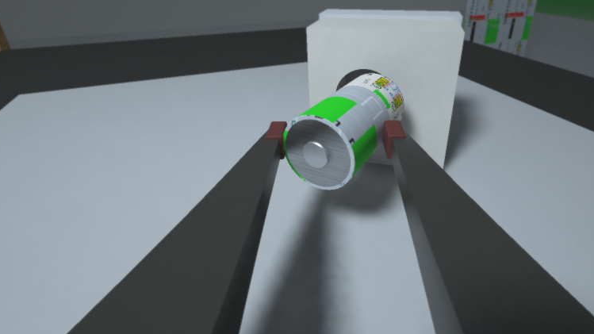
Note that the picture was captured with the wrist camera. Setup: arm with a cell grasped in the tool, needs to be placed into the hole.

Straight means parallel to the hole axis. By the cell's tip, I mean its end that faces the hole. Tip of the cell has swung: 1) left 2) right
2
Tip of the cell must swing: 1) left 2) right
1
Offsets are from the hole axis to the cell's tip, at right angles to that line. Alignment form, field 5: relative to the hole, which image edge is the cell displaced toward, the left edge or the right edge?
Right edge
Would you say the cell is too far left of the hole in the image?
No
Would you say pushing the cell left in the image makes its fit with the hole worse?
No
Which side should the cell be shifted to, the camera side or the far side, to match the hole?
The far side, 4 mm.
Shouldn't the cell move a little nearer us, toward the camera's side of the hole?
No
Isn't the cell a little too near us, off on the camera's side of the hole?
Yes
